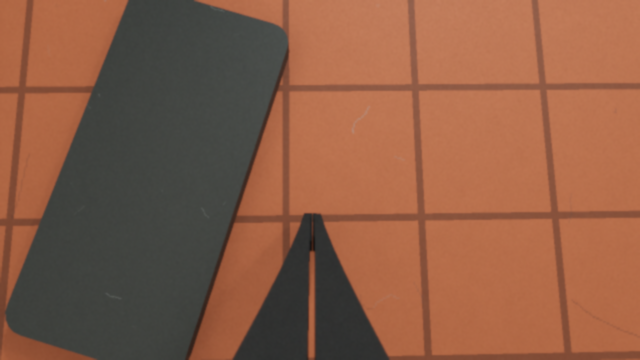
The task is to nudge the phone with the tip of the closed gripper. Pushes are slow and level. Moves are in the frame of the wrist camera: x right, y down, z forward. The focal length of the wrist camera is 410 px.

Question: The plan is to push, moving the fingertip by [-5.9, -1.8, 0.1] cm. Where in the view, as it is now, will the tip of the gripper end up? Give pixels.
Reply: [156, 169]

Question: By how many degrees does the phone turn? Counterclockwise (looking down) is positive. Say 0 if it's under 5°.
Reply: 0
